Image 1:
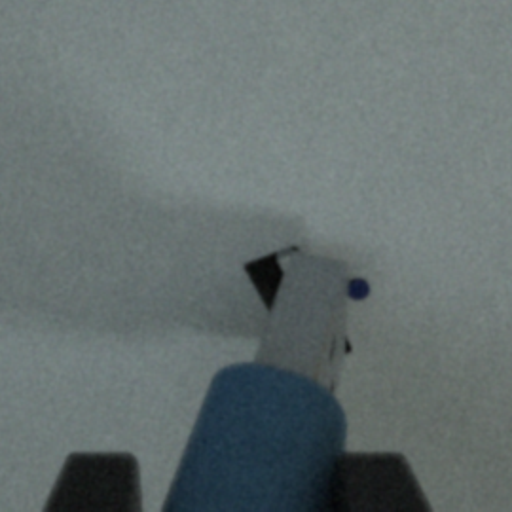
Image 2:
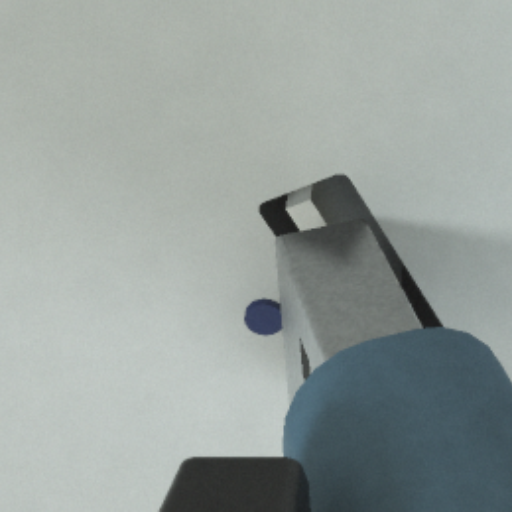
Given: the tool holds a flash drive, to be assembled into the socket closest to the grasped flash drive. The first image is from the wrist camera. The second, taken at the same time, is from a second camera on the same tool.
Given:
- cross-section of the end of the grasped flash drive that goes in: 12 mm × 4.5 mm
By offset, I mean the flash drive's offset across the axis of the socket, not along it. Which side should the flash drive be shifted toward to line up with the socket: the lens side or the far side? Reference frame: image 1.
the far side

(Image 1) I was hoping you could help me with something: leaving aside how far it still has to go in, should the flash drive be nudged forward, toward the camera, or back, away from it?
back

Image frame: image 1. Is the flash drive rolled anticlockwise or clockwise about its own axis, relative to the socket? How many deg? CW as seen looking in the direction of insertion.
25° clockwise

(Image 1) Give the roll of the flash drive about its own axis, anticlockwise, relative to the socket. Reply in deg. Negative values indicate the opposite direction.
-25

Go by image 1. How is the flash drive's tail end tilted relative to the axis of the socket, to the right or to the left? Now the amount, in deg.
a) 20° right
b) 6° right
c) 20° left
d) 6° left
c

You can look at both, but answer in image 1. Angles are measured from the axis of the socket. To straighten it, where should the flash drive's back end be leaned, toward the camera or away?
It should be leaned toward the camera.

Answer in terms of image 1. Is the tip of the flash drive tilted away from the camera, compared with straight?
No
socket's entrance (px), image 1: (299, 308)
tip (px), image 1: (319, 305)
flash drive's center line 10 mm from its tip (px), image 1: (287, 412)
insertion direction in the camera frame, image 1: [0.03, -0.41, 0.91]
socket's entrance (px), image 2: (359, 279)
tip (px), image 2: (328, 335)
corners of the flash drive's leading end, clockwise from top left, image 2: (273, 233), (365, 214), (380, 430), (292, 452)
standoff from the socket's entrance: 1.8 mm
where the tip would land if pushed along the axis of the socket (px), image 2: (331, 308)
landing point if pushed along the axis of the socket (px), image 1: (317, 291)
